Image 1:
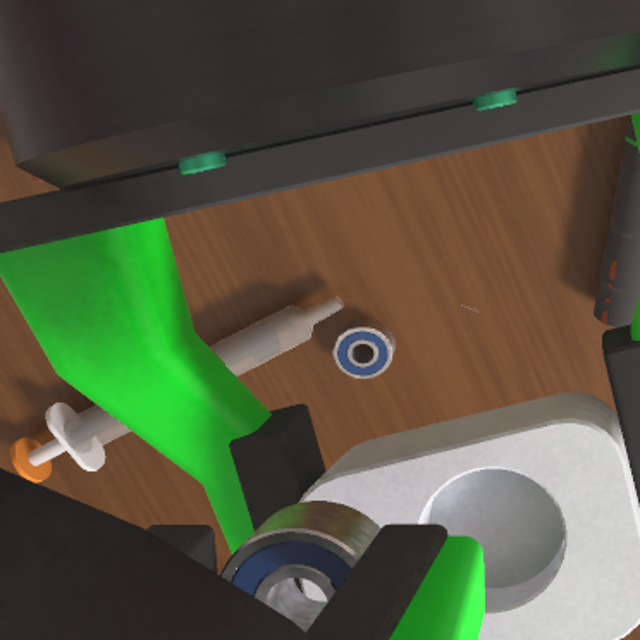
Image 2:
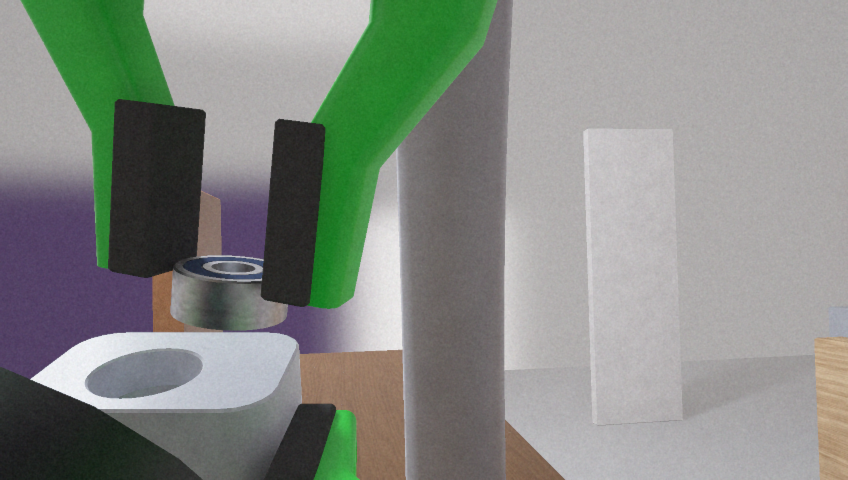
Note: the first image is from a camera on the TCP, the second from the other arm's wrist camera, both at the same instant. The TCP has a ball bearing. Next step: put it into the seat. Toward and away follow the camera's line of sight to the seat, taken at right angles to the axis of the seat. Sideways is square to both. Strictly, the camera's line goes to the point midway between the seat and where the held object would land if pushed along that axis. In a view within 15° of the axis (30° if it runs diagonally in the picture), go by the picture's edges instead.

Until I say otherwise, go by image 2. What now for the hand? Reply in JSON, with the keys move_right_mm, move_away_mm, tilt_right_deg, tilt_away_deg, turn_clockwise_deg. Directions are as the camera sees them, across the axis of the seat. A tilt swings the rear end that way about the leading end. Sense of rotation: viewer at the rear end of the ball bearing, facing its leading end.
{"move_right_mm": -13.8, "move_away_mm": 11.0, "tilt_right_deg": -8, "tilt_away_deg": -2, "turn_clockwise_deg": 0}

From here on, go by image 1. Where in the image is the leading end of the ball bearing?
(322, 574)

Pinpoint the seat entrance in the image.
(491, 539)

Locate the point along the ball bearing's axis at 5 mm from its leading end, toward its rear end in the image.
(305, 595)

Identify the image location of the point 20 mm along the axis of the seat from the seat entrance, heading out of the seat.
(471, 600)

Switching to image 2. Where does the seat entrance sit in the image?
(146, 371)

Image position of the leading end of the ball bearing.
(230, 312)

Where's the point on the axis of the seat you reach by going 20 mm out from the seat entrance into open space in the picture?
(133, 260)

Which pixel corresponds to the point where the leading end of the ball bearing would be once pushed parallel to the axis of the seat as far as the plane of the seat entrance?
(236, 384)

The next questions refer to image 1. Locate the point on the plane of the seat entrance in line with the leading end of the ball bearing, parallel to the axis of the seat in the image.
(350, 537)

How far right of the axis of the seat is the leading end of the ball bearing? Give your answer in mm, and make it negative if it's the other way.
-16.0

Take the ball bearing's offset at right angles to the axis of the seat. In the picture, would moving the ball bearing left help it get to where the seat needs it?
No
